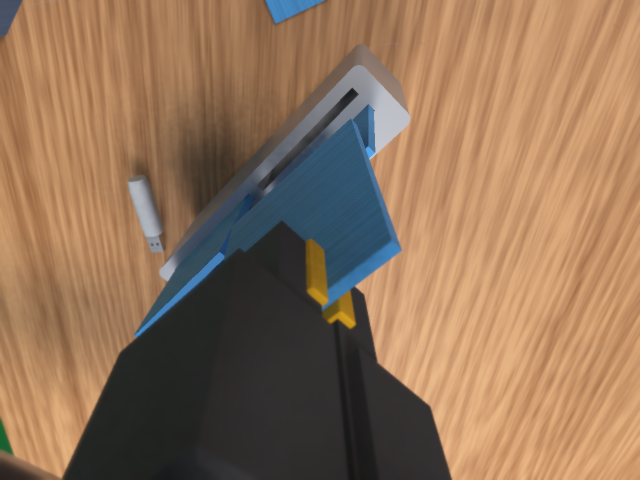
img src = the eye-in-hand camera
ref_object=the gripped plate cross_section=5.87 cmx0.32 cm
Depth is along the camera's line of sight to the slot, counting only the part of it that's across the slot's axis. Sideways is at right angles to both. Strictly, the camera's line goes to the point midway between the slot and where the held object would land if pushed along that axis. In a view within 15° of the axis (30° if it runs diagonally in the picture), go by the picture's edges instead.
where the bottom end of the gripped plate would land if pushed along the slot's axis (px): (303, 145)
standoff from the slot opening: 3.51 cm
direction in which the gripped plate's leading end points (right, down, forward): [-0.04, -0.51, 0.86]
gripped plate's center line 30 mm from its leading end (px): (290, 215)

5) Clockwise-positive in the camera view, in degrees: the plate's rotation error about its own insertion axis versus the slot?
4°

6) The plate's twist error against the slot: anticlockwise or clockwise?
The twist error is clockwise.

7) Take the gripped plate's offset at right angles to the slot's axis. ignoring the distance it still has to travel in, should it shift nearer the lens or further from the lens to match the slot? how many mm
nearer the lens, 1.5 mm

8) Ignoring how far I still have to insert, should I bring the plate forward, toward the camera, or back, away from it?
I should bring it forward.

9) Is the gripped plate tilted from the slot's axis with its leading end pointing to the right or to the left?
left

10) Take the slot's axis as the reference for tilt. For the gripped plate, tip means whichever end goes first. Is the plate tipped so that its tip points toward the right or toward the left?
Its tip points toward the left.
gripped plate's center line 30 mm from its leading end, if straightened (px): (277, 215)
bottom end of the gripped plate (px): (291, 177)
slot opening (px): (304, 142)
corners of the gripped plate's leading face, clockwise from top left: (232, 225), (350, 118), (356, 124), (238, 230)
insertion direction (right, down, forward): [0.08, -0.50, 0.86]
